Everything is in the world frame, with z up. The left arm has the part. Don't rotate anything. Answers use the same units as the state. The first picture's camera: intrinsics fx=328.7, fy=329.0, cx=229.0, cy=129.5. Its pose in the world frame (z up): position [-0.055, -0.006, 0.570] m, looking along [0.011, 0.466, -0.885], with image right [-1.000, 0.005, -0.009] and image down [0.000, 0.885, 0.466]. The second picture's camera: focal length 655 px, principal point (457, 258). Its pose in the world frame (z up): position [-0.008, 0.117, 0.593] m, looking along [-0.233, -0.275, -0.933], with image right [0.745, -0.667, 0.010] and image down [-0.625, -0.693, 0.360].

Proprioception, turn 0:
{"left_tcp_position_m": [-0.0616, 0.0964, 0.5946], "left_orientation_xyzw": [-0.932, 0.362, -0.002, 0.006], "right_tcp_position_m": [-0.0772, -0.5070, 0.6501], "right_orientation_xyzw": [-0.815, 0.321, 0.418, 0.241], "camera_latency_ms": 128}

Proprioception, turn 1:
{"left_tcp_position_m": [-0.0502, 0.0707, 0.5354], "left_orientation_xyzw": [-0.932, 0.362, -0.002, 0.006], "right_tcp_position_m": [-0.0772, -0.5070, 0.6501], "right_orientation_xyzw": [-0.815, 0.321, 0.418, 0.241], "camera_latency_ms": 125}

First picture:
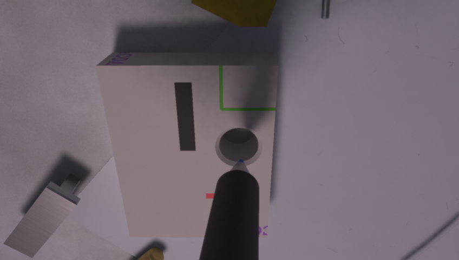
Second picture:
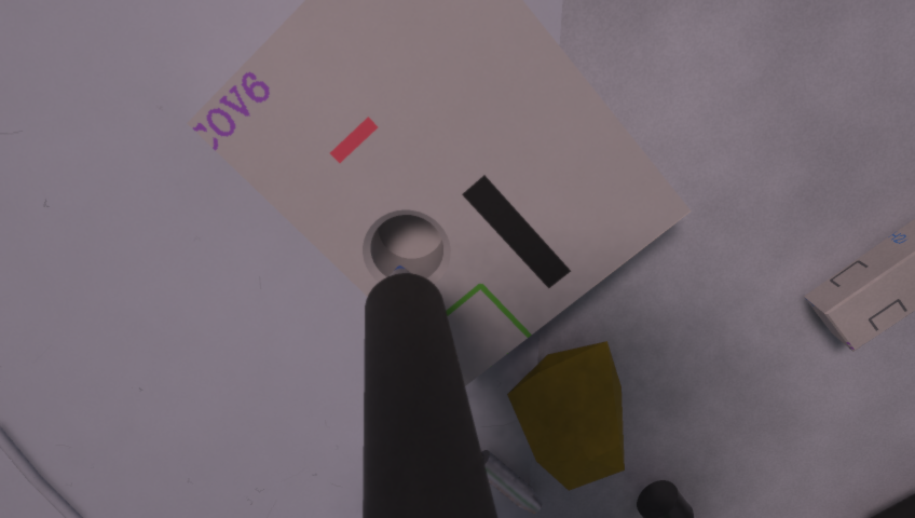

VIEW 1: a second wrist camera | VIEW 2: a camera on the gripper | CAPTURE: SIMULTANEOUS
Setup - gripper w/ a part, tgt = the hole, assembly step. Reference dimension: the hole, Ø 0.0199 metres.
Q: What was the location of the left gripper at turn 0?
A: [-0.0616, 0.0964, 0.5946]

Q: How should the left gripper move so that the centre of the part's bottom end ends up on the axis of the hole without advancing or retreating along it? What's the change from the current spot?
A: [0.0008, -0.0006, 0.0000]

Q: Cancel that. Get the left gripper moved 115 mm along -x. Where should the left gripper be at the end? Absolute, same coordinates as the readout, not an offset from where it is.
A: [-0.1652, 0.0707, 0.5354]
